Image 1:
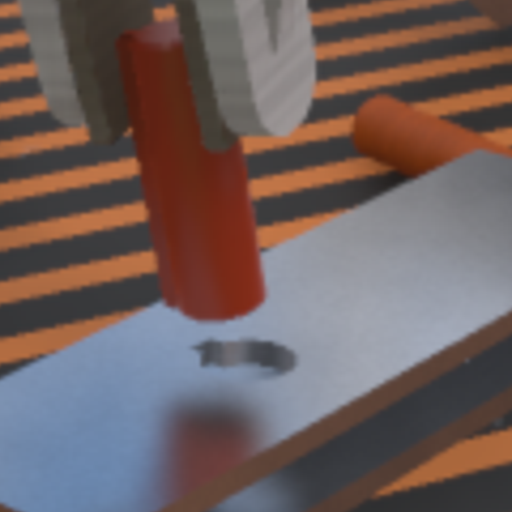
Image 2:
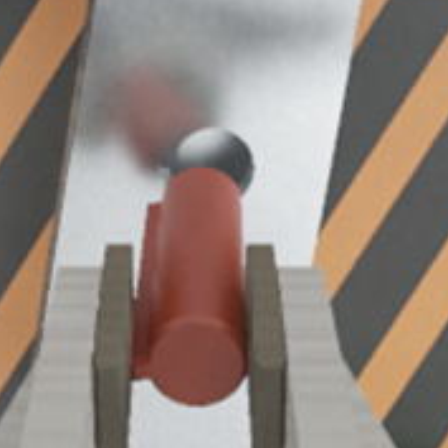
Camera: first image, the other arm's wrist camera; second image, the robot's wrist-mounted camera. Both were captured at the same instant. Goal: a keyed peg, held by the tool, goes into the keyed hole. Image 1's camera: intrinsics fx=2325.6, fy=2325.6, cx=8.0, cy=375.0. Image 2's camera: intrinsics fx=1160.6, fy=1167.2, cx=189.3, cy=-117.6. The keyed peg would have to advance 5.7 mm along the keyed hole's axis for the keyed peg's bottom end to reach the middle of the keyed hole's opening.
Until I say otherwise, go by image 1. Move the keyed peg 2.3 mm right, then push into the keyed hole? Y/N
No. Swing the keyed peg's back end 8.9° right, pivoting on its leading end. Roll it 19.3° clockwise, as seen from its back end. Then make that move, and guide it straight in.
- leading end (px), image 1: (223, 305)
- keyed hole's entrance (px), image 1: (248, 360)
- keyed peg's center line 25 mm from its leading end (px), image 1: (179, 53)
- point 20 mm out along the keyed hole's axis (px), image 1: (248, 163)
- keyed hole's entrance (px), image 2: (213, 169)
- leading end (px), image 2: (201, 202)
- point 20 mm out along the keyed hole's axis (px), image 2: (243, 254)
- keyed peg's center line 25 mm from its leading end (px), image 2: (197, 347)
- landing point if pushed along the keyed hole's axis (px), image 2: (195, 180)
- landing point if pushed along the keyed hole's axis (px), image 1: (223, 360)
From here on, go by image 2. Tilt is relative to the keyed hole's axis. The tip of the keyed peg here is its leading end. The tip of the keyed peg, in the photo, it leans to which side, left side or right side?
right
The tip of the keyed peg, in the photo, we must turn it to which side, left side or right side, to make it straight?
left
